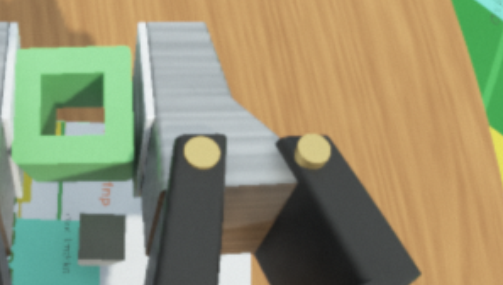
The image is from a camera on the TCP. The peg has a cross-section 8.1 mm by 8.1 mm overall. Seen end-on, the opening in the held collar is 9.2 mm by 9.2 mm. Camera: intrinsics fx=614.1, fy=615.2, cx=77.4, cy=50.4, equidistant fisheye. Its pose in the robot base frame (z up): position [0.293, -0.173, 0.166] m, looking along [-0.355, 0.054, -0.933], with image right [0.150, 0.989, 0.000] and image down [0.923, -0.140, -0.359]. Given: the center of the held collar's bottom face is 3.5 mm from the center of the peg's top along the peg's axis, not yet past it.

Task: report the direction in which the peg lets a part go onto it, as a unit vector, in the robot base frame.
[0.00, 0.00, -1.00]

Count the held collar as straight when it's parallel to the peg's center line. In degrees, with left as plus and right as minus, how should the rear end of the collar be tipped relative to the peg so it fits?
-5°

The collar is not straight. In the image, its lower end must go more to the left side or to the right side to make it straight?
left

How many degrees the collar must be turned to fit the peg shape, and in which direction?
2° clockwise

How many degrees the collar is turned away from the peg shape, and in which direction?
2° counterclockwise

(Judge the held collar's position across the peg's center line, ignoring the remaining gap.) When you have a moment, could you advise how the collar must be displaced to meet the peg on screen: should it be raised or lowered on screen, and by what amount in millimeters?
Lowered, 18 mm

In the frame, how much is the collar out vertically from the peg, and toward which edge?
18 mm, toward the top edge

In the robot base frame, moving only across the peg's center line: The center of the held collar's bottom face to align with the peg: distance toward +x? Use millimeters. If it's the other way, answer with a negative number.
+18

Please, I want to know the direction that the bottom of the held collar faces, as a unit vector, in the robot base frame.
[-0.01, 0.08, -1.00]

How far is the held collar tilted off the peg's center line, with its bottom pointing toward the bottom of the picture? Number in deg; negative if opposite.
-1

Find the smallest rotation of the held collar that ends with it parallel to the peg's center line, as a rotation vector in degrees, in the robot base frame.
[-5, 0, 0]
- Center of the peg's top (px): (102, 236)
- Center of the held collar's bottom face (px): (82, 133)
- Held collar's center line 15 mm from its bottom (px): (75, 112)
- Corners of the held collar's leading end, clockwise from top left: (34, 87), (130, 84), (132, 181), (33, 182)
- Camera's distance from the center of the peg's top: 10.8 cm
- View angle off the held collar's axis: 13°
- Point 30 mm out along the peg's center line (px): (111, 221)
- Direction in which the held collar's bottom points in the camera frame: [0.08, 0.34, 0.94]
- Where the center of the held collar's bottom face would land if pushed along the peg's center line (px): (82, 137)
